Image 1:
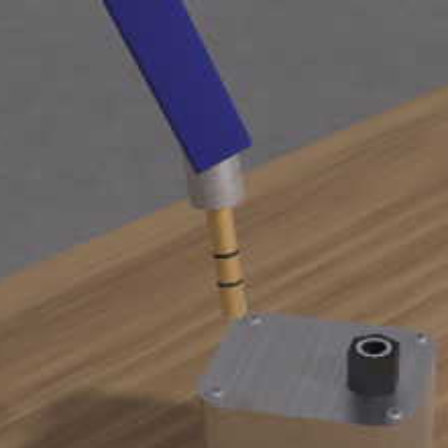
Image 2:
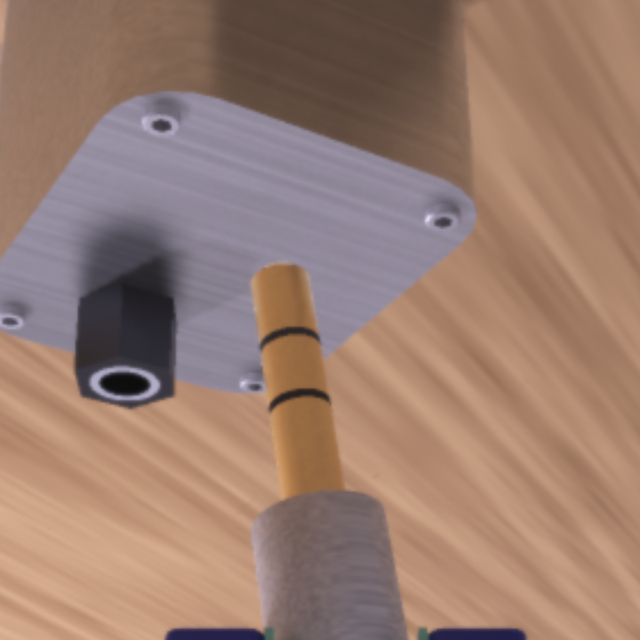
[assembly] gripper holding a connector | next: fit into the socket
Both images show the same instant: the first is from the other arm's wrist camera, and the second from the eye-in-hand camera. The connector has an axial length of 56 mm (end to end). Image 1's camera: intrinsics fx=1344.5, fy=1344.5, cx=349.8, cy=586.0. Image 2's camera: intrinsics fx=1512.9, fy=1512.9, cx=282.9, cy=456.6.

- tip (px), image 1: (234, 315)
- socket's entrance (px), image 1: (373, 347)
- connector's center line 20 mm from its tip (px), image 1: (223, 240)
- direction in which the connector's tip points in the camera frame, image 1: [0.09, 0.81, 0.58]
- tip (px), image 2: (278, 274)
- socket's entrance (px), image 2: (124, 383)
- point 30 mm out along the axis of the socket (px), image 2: (113, 607)
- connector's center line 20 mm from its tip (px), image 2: (304, 434)
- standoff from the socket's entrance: 3 mm
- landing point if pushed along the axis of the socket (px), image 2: (278, 246)
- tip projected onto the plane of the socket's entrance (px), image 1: (235, 327)

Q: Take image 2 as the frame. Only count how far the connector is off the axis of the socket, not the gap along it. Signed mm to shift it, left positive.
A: 17 mm

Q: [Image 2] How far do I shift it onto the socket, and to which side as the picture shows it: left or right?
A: 17 mm to the left

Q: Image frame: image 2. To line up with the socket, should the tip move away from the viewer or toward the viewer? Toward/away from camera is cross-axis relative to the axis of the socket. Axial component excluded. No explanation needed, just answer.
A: away

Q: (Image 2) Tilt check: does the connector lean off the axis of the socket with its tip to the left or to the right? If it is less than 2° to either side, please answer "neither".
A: left

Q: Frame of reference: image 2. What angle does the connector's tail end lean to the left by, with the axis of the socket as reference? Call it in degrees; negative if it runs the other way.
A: -7

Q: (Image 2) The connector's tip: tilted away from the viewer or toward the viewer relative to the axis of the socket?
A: away

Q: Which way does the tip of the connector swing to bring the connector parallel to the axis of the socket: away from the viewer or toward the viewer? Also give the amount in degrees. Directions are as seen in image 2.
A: 4° toward

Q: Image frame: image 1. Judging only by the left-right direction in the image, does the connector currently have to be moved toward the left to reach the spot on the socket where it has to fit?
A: No

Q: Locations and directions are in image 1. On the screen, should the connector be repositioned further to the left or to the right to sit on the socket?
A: It should be repositioned further to the right.

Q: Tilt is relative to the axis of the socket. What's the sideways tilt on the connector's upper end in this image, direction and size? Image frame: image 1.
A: Left, 5°

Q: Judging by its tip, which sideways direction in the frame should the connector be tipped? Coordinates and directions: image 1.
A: Left
